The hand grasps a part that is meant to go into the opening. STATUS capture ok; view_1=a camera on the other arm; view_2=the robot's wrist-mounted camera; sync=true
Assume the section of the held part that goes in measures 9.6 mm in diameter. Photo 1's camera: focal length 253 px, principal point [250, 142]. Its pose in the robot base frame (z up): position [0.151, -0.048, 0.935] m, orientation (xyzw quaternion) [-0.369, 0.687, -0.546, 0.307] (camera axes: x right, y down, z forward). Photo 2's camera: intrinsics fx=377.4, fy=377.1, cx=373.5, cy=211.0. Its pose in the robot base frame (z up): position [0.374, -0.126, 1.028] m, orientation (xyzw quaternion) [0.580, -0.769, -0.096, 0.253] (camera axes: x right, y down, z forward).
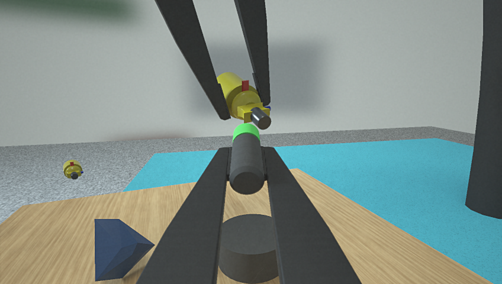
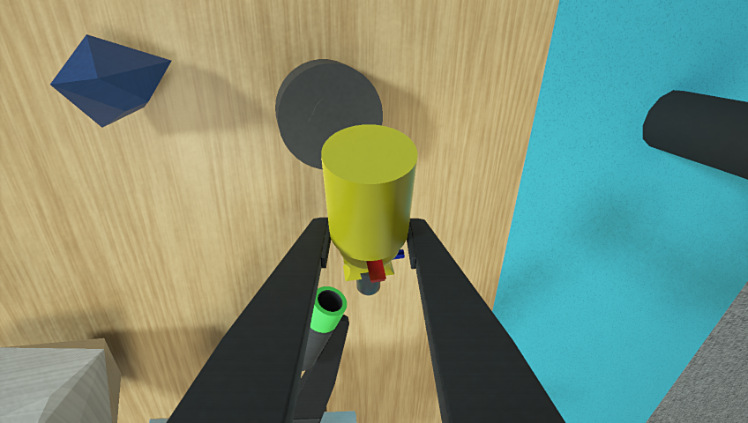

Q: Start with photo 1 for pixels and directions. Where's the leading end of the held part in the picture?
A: [264, 123]
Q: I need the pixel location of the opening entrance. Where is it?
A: [246, 135]
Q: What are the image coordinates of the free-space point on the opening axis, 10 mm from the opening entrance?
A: [246, 127]
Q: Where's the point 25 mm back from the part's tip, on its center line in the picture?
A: [248, 107]
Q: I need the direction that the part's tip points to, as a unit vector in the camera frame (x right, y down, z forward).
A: [0.41, 0.49, -0.77]
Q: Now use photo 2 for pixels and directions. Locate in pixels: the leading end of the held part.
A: [368, 285]
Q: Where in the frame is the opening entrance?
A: [330, 300]
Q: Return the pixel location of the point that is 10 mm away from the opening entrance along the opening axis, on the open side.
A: [338, 285]
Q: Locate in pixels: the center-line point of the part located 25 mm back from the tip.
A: [368, 246]
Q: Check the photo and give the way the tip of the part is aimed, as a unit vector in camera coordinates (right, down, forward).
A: [-0.01, 0.69, 0.73]
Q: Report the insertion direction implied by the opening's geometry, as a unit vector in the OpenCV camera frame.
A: [-0.38, 0.73, 0.56]
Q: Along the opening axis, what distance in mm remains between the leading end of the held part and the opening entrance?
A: 13 mm
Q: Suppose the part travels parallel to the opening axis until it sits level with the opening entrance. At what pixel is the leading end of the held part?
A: [356, 305]
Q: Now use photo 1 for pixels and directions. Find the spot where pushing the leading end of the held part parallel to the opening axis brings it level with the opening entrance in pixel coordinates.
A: [266, 132]
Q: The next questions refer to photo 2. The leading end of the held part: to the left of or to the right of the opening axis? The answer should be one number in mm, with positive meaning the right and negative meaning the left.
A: 10
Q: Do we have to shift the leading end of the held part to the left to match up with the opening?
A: yes
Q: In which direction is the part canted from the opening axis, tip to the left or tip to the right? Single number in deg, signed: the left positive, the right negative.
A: -17
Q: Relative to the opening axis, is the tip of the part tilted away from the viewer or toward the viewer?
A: away
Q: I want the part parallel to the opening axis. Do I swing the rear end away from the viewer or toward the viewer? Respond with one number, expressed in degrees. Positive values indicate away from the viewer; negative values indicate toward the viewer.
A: 17
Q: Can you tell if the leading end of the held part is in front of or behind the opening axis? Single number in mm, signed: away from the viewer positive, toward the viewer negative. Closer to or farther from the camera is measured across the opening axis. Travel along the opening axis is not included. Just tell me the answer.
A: 5
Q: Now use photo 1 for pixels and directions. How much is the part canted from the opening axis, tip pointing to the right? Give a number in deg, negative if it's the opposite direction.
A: 22
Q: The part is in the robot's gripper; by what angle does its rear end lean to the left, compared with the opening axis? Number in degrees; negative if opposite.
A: 22
